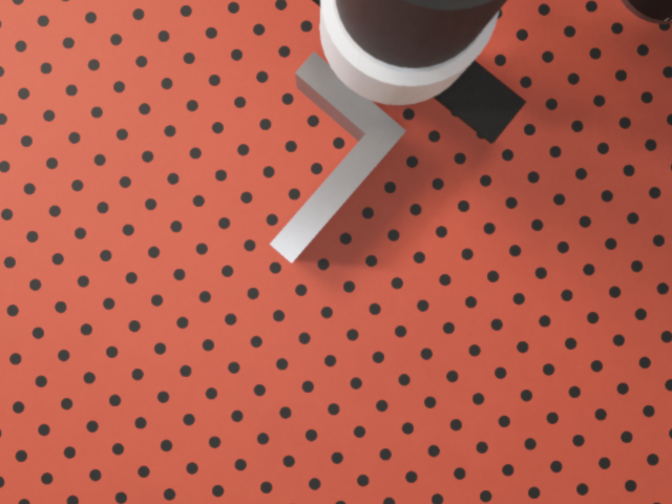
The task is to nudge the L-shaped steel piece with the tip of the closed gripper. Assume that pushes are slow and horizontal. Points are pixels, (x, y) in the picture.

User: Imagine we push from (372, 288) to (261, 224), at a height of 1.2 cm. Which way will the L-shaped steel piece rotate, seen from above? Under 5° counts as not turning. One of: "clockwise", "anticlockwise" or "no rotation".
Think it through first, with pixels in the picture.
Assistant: In the picture, it goes mostly left.
The center of mass is at (337, 158).
The push's line passes below the center of mass.
Pushing left, below the center of mass, turns it clockwise.
Answer: clockwise
